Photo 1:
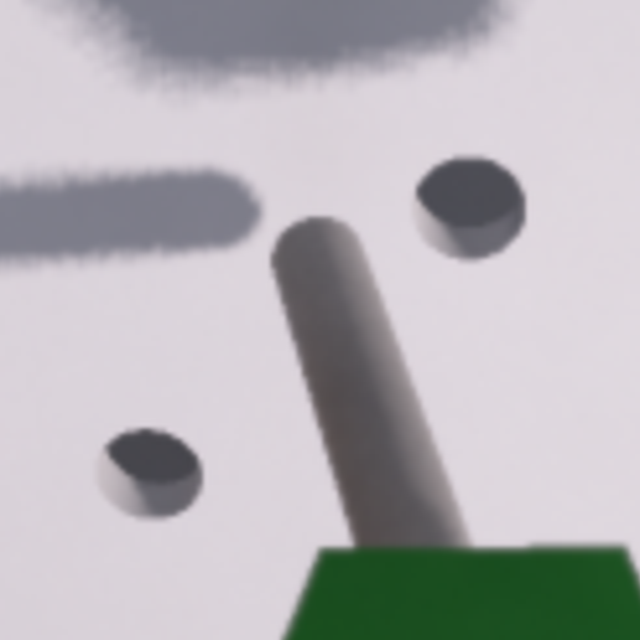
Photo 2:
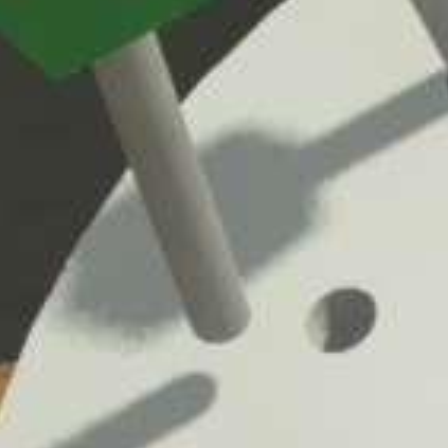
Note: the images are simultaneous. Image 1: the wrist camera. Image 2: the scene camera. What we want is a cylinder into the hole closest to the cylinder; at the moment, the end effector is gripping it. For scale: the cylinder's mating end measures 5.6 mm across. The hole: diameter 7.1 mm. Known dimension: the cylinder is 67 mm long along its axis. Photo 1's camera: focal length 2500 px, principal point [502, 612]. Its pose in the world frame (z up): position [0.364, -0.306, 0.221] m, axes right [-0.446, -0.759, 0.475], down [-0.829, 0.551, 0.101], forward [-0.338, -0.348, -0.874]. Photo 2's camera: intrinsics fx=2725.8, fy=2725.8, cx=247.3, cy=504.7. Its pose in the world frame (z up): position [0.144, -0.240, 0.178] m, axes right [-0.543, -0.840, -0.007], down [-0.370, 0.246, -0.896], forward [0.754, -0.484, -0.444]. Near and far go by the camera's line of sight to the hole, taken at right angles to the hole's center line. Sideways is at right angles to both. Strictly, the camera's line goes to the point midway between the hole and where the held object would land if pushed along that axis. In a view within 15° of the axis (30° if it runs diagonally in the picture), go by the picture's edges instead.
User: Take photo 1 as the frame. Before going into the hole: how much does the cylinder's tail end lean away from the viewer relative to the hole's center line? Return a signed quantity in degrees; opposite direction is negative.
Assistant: -1

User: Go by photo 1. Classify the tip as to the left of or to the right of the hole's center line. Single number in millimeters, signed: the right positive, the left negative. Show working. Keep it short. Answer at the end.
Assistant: Tip at [317, 258], hole at [469, 209]
Gap along the axis ≈ 7.4 mm
Pushed straight in, it lands at [323, 204]
Its miss has a component of 146.1 px to the left
Scale that way ≈ 16.24 px/mm
Offset = 146.1 / 16.24 = 9.0 mm
Answer: -9.0

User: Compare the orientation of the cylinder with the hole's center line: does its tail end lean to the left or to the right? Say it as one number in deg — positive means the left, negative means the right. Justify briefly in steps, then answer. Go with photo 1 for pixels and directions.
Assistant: Tip at [317, 258]
30 mm back along its center line: [406, 527]
If it were straight, that would be at [290, 534]
The difference has a component of 116.0 px to the right
At about 20.26 px/mm, that's 116.0 / 20.26 = 5.7 mm
Its tail end leans asin(5.7 / 30) = 11° that way, so its tip points to the left
Answer: -11
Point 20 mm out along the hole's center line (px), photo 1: [470, 367]
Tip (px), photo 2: [220, 318]
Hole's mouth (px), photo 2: [340, 320]
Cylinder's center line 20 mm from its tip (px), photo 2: [168, 173]
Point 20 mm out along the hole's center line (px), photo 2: [255, 195]
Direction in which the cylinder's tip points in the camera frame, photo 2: [0.21, 0.55, 0.80]
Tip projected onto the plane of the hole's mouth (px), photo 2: [252, 361]
